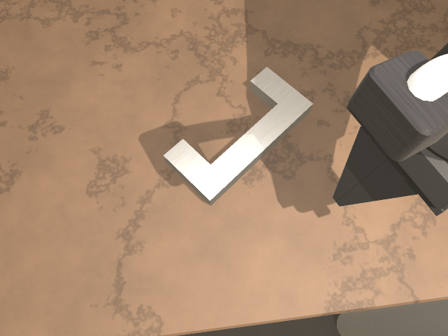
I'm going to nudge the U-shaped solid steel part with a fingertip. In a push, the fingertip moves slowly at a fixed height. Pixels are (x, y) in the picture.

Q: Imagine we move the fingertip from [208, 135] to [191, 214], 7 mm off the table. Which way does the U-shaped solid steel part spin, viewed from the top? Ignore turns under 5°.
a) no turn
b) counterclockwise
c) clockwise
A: b

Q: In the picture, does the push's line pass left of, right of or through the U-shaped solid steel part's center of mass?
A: Left of it

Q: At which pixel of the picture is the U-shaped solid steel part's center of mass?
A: [246, 137]

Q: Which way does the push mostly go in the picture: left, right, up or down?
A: down
